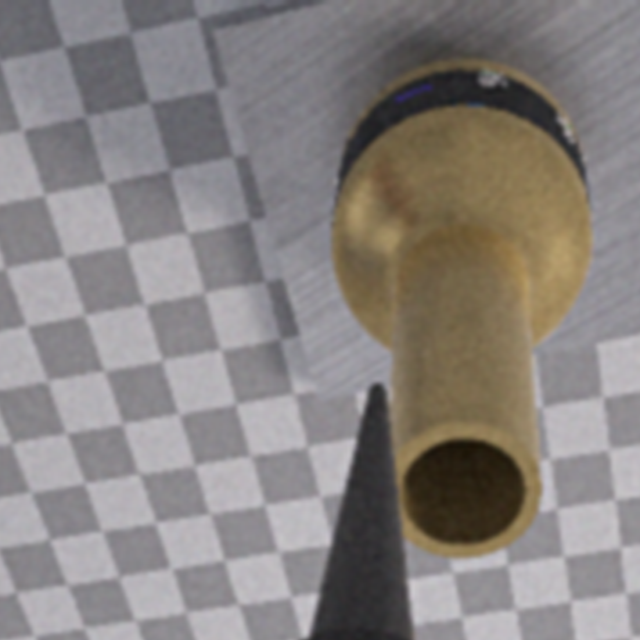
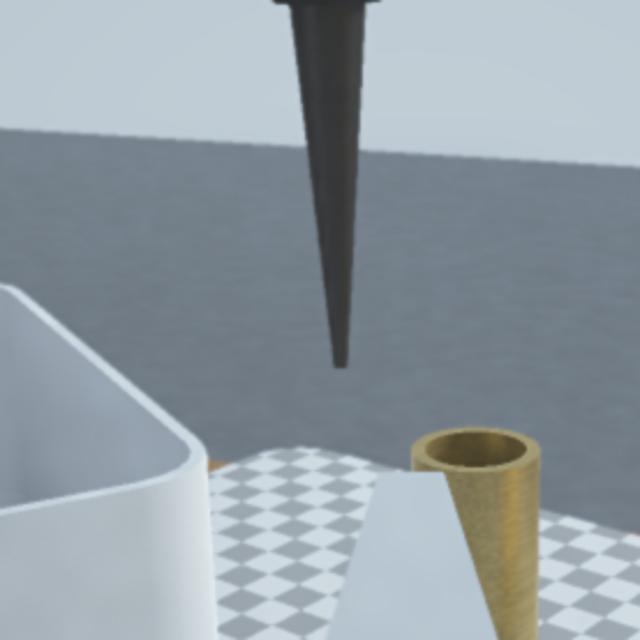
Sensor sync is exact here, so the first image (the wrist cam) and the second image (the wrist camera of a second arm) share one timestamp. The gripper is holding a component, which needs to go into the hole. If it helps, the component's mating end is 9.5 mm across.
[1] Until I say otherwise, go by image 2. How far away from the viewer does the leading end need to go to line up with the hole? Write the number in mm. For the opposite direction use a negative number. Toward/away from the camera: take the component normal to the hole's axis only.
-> -7.3
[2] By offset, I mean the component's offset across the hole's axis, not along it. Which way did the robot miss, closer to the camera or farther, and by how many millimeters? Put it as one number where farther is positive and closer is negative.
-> +7.3 mm
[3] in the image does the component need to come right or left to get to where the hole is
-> right
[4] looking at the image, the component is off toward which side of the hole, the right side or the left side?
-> the left side
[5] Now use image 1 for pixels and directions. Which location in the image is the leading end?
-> (377, 391)
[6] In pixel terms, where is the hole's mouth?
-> (463, 493)
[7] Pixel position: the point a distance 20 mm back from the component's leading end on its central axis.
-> (370, 507)
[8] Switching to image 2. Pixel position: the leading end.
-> (340, 366)
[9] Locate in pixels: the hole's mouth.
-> (475, 448)
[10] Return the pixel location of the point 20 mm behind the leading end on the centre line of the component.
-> (335, 216)
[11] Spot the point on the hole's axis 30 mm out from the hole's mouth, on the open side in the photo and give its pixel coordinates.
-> (474, 219)
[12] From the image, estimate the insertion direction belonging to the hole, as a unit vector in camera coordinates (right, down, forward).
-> [0.02, 0.95, 0.31]
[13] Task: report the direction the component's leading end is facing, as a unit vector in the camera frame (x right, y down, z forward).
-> [0.02, 0.95, 0.30]
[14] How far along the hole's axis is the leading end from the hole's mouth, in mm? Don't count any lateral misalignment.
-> 9.2 mm
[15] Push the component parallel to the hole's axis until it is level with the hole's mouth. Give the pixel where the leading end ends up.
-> (342, 432)
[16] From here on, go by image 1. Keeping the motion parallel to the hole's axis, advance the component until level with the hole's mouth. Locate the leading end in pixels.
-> (380, 345)
